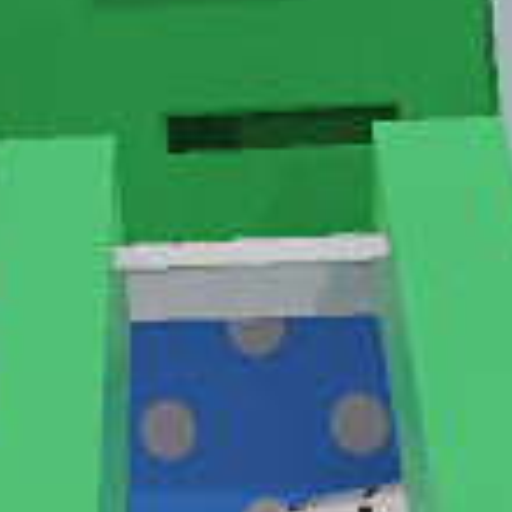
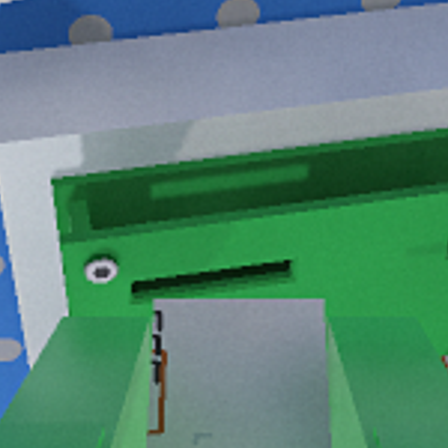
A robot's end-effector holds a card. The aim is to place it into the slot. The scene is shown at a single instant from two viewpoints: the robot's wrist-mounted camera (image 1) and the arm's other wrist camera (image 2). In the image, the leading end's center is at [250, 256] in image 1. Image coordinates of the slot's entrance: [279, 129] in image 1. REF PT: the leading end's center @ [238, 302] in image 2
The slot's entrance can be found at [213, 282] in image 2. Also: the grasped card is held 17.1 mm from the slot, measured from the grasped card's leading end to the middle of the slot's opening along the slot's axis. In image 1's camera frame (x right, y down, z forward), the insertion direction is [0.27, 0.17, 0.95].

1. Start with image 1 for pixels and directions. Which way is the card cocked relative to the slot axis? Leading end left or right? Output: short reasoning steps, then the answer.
Leading end at [250, 256]
30 mm back along its center line: [250, 252]
If it were straight, that would be at [182, 267]
The difference has a component of 66.2 px right
At about 11.21 px/mm, that's 66.2 / 11.21 = 5.9 mm
Its tail end leans asin(5.9 / 30) = 11° that way, so its leading end points left
So: Left
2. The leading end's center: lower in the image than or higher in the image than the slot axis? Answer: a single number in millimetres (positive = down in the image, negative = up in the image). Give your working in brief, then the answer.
Leading end at [250, 256], slot at [279, 129]
Gap along the axis ≈ 17.1 mm
Pushed straight in, it lands at [281, 251]
Its miss has a component of 122.6 px down in the image
Scale that way ≈ 9.25 px/mm
Offset = 122.6 / 9.25 = 13.3 mm
So: 13.3
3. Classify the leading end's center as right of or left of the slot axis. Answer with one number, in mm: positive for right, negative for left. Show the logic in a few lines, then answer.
Leading end at [250, 256], slot at [279, 129]
Gap along the axis ≈ 17.1 mm
Pushed straight in, it lands at [281, 251]
Its miss has a component of 0.1 px right
Scale that way ≈ 8.98 px/mm
Offset = 0.1 / 8.98 = 0.0 mm
So: 0.0
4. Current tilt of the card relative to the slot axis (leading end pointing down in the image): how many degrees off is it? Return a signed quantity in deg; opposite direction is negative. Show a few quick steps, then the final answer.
Leading end at [250, 256]
30 mm back along its center line: [250, 252]
If it were straight, that would be at [182, 267]
The difference has a component of 15.5 px up in the image
At about 11.72 px/mm, that's 15.5 / 11.72 = 1.3 mm
Its tail end leans asin(1.3 / 30) = 2° that way, so its leading end points down in the image
So: 2
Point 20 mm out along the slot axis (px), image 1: [242, 123]
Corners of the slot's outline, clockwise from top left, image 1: [164, 116], [395, 104], [398, 142], [166, 153]
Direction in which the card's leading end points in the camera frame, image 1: [0.08, 0.22, 0.97]
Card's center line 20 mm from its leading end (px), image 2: [238, 417]
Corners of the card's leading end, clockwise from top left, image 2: [154, 298], [323, 298], [322, 307], [155, 307]
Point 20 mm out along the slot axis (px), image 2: [238, 377]
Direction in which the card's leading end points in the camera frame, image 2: [0.00, -0.77, 0.63]
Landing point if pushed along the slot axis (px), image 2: [216, 221]
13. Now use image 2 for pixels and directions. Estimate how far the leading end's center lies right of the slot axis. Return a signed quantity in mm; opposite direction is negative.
2.9
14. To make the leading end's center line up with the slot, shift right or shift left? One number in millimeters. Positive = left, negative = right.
2.9
